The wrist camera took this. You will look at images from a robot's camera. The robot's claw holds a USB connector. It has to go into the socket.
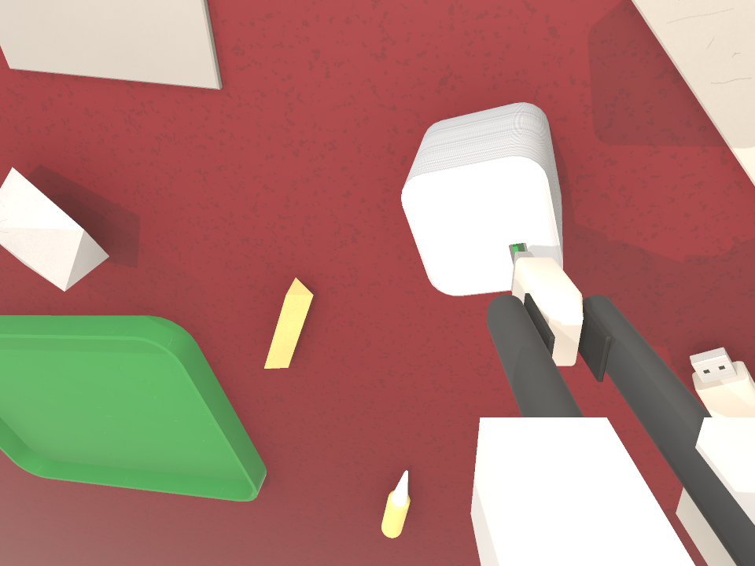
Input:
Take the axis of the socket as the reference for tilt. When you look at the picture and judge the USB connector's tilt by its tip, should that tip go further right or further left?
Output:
The tip should go further right.
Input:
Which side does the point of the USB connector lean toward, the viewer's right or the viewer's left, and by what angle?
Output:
The viewer's left, 14.9°
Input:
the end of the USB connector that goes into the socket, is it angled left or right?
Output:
left
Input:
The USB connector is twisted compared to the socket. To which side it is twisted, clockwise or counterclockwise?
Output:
Clockwise
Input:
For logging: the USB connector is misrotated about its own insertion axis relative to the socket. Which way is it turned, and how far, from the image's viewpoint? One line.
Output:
clockwise 18.1 degrees
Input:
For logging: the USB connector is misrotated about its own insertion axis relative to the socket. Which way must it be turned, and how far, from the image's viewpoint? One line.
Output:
counterclockwise 18.1 degrees
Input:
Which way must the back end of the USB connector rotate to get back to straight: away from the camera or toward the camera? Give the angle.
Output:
Away from the camera, 14.7°
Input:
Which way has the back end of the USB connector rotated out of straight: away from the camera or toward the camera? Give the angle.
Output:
Toward the camera, 14.7°
